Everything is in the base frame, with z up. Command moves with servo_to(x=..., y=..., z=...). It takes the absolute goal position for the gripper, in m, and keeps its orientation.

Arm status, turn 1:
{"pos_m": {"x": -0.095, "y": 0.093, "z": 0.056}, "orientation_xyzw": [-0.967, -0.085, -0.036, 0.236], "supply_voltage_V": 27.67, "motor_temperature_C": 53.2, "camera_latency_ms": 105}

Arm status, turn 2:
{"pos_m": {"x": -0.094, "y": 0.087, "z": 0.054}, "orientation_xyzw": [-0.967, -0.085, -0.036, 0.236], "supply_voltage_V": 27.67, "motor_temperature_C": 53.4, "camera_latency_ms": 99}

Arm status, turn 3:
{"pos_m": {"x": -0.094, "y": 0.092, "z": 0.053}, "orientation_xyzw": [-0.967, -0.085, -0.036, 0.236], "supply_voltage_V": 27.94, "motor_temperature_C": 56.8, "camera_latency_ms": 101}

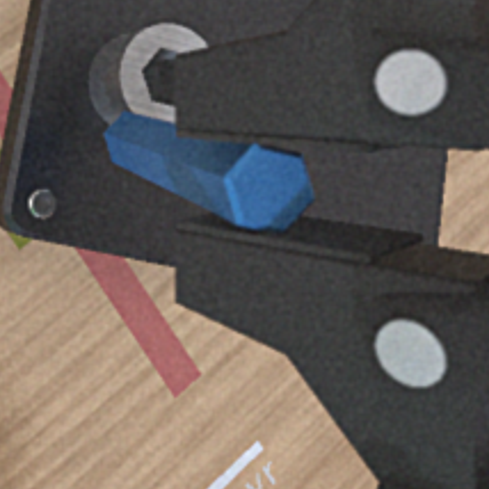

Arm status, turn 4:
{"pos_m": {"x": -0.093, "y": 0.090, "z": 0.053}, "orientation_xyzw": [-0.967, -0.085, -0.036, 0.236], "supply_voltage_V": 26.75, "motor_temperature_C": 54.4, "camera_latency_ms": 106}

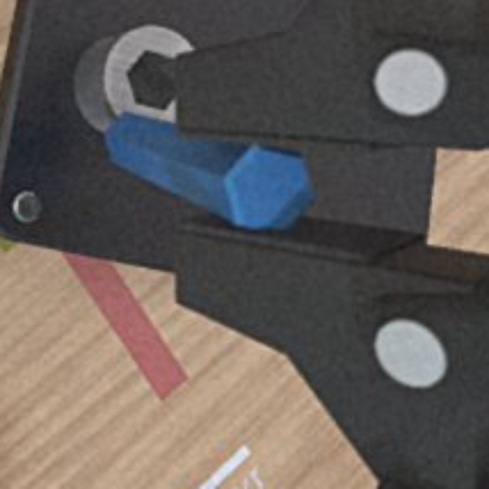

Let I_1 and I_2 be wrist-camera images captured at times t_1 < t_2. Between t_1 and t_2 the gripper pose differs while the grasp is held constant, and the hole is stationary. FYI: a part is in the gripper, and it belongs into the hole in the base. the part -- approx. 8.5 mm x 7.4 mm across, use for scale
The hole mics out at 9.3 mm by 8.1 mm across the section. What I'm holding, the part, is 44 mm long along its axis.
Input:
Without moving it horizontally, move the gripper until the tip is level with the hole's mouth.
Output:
servo_to(x=-0.093, y=0.090, z=0.052)
